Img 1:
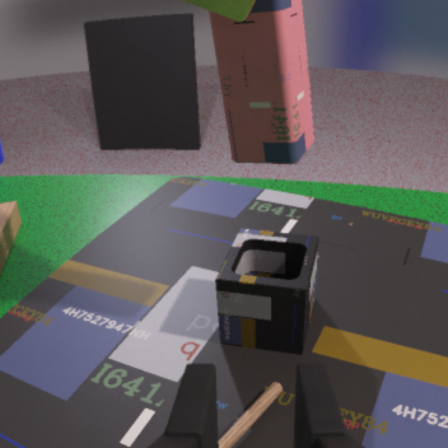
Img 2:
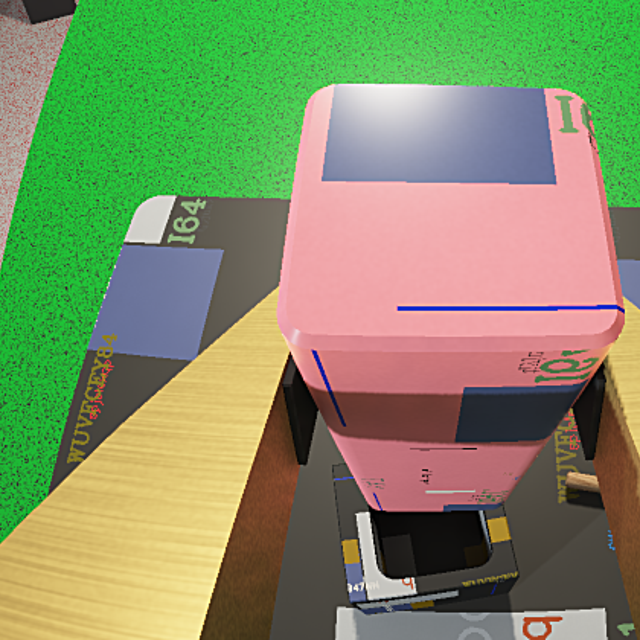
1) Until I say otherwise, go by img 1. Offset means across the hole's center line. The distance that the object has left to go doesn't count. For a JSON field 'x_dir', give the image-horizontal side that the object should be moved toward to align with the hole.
left
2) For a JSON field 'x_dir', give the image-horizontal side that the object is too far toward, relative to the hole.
right
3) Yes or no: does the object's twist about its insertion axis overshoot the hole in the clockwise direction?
Yes
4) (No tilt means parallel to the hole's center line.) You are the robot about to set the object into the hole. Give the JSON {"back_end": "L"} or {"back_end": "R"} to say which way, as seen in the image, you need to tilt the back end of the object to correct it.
{"back_end": "R"}
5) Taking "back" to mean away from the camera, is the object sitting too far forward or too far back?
too far forward
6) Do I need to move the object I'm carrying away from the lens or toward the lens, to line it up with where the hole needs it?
I need to move it away from the lens.
